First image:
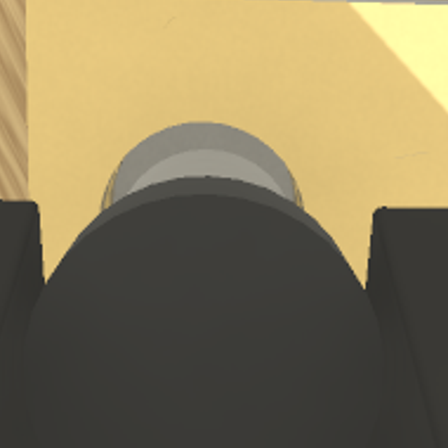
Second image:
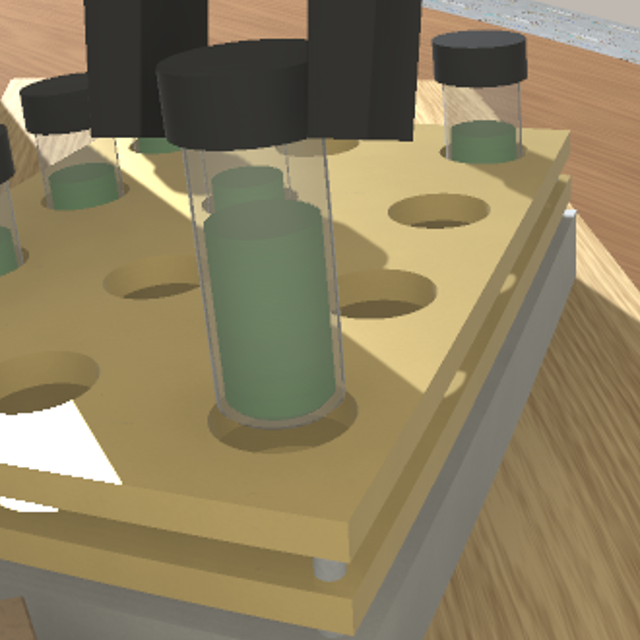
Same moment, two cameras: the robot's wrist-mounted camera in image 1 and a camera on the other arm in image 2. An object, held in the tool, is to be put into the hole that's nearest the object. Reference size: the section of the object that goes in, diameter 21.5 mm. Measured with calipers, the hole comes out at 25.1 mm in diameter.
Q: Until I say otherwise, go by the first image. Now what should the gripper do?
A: It's lined up and straight, so push it straight in.
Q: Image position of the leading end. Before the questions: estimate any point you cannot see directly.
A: (206, 240)
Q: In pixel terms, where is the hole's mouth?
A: (202, 228)
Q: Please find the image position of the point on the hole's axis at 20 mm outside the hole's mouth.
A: (200, 258)
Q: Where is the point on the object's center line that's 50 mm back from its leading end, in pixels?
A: (204, 349)
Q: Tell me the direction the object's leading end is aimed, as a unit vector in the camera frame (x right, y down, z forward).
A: [-0.02, -0.29, 0.96]
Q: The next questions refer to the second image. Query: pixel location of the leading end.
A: (281, 399)
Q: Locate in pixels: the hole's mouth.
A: (282, 413)
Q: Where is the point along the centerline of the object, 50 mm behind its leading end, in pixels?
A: (249, 104)
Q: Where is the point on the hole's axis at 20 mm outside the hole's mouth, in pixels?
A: (271, 303)
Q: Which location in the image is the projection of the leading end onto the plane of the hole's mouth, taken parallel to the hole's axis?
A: (282, 409)
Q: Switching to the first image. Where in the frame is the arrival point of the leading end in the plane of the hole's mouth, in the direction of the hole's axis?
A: (206, 237)
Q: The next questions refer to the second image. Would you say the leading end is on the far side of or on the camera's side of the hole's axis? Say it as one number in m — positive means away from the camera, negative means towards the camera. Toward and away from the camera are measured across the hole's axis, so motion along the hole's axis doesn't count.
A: +0.0012
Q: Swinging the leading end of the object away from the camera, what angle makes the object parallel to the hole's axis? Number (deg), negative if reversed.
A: 0
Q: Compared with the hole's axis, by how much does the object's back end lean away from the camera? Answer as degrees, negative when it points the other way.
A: 0
